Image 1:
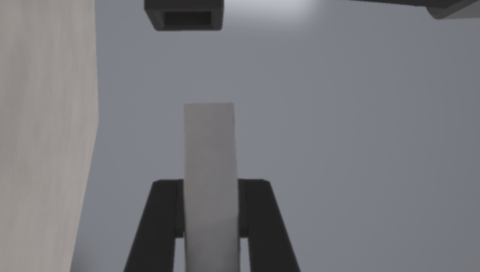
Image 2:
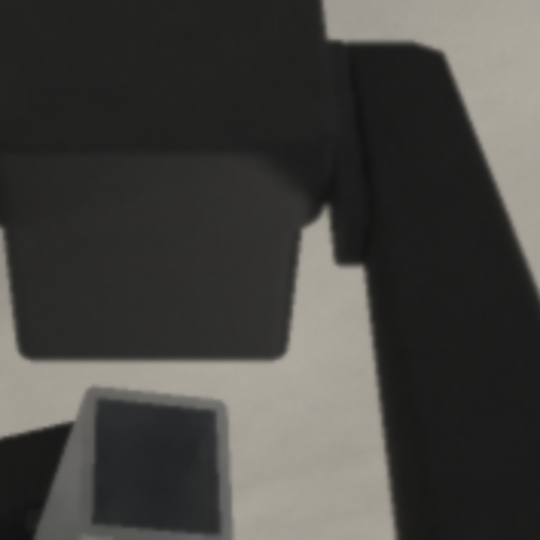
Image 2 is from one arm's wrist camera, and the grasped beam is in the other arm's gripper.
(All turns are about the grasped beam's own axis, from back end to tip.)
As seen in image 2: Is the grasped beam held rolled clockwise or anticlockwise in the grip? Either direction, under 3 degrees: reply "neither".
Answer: neither
